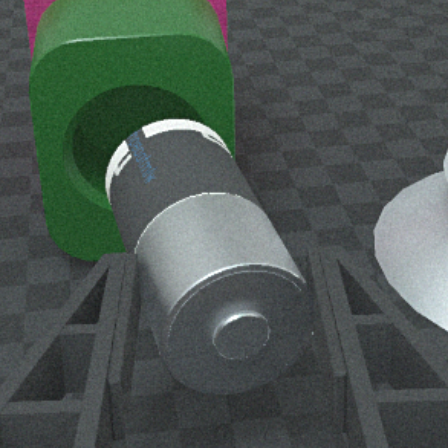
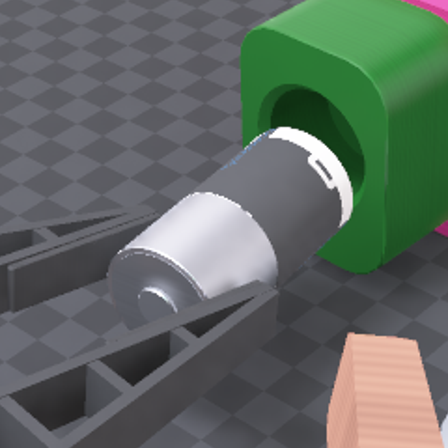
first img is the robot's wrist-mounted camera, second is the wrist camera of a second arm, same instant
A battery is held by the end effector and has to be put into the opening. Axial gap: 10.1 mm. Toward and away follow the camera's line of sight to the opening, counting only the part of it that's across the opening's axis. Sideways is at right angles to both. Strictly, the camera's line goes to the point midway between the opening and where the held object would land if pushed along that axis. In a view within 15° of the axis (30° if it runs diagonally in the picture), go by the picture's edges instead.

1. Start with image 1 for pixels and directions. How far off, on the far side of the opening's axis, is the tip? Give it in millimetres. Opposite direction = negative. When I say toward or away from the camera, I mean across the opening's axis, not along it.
+1

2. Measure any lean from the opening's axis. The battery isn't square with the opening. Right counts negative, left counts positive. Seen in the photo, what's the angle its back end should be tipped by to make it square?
10°

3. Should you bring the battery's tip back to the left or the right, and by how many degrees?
The right, 10°
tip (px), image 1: [168, 175]
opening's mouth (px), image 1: [136, 151]
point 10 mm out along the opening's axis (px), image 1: [138, 176]
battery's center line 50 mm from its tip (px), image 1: [240, 332]
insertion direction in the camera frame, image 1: [-0.09, -0.48, 0.87]
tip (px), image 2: [300, 181]
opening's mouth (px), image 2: [310, 150]
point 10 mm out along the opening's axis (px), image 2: [279, 169]
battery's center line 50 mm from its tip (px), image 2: [159, 306]
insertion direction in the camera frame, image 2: [0.73, -0.41, 0.55]
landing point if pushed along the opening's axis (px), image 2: [332, 162]
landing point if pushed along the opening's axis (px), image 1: [166, 151]
